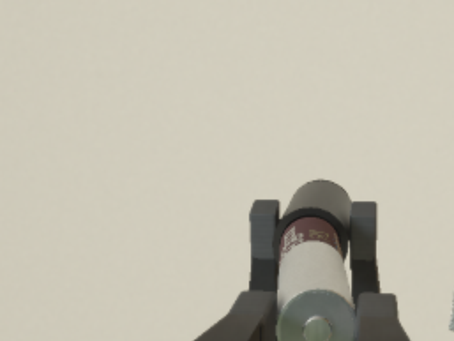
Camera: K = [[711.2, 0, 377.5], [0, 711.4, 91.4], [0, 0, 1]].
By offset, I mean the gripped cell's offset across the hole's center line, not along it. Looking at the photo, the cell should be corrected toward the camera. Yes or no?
No

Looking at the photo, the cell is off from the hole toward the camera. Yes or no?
Yes

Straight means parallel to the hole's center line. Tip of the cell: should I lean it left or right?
Right.
